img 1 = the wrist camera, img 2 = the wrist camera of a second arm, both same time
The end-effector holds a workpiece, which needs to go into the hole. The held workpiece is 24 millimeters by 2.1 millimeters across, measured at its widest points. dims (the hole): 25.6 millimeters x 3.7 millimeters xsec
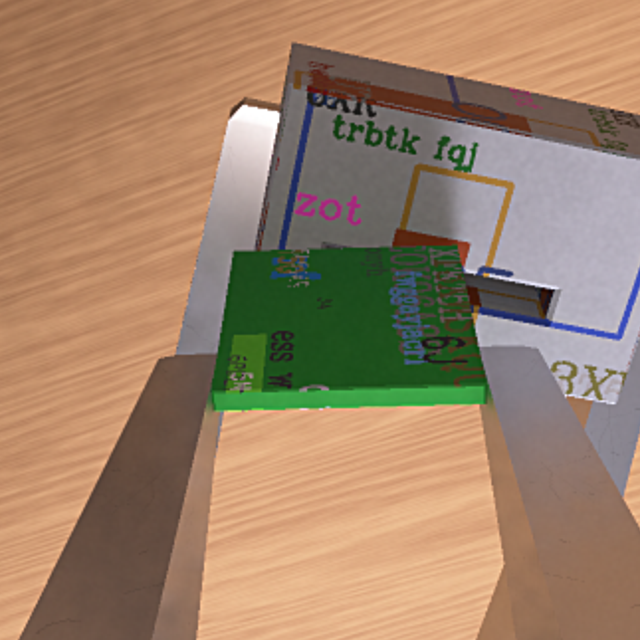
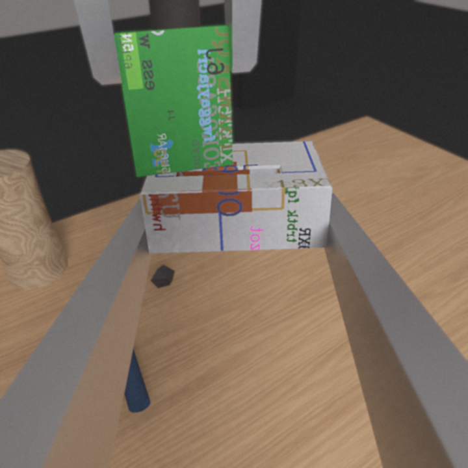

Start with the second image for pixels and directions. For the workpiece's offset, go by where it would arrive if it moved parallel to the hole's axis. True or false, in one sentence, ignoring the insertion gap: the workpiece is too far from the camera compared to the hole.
True, it is too far from the camera.
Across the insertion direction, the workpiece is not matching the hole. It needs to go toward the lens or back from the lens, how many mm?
Toward the lens, 2.0 mm.
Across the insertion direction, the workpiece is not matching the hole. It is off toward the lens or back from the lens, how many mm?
Back from the lens, 2.0 mm.
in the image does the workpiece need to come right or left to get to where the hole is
right
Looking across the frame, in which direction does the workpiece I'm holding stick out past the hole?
To the left.
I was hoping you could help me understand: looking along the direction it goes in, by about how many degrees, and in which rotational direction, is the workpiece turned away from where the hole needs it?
13° counterclockwise
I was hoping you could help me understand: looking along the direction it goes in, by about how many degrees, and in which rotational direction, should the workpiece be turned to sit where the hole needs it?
13° clockwise
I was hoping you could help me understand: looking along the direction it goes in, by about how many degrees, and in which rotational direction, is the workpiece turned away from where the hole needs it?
13° counterclockwise
